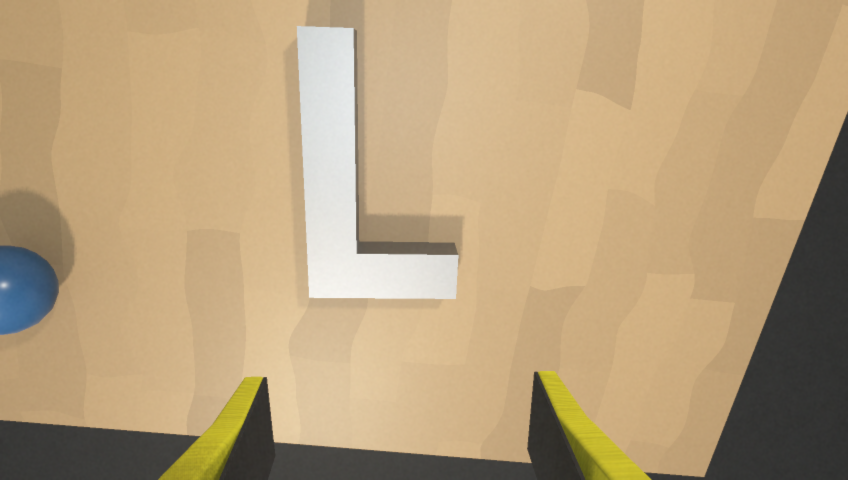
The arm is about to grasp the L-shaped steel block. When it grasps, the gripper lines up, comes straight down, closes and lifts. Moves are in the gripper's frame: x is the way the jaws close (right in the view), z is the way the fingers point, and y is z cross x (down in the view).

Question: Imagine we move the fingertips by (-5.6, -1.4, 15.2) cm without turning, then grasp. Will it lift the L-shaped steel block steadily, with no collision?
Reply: No.
